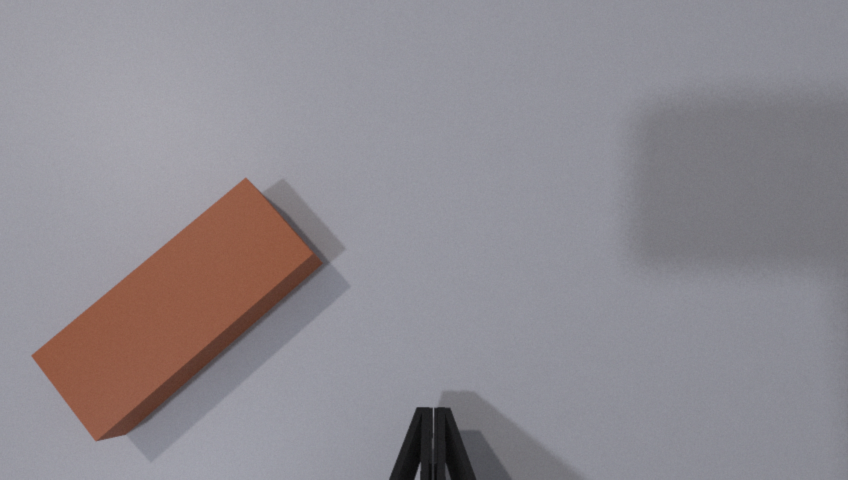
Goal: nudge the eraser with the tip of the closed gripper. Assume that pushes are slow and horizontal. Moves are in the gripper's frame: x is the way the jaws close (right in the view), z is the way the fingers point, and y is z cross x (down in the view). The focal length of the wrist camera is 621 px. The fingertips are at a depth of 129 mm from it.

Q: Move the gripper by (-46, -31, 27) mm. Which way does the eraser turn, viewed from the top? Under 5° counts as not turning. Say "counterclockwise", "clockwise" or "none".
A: counterclockwise

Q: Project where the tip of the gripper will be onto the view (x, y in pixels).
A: (229, 234)

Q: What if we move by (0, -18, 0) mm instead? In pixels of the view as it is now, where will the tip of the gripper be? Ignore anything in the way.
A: (433, 363)

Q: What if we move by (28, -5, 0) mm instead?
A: (572, 413)
